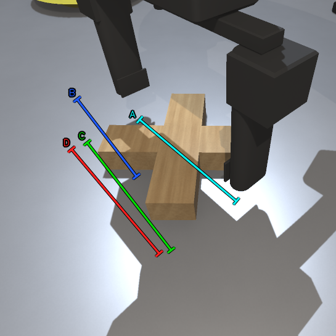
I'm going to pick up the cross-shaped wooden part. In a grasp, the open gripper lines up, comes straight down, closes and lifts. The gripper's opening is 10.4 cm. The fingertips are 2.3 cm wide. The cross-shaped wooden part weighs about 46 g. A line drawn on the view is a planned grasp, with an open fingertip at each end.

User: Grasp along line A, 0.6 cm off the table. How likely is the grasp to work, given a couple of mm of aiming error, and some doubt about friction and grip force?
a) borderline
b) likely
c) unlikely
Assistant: b
